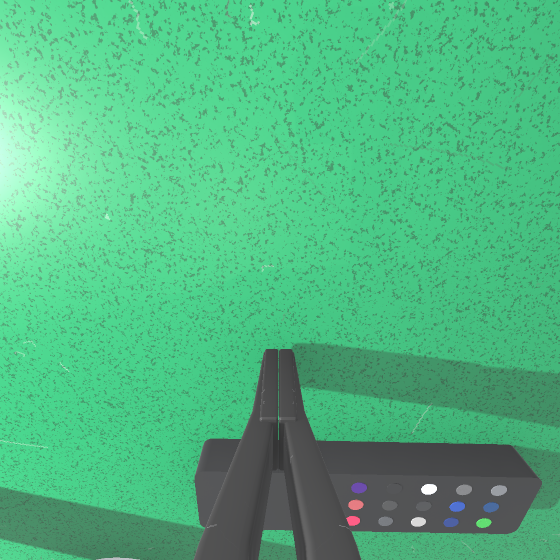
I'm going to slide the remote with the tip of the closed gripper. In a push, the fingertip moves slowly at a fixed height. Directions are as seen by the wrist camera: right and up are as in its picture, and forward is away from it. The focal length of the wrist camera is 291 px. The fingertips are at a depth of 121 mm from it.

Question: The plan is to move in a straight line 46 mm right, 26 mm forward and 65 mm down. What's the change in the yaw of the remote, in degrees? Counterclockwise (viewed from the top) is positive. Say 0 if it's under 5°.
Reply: 0

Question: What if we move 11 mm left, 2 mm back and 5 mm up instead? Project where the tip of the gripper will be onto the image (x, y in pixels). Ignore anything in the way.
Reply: (250, 359)

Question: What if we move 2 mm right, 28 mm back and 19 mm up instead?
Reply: (284, 338)
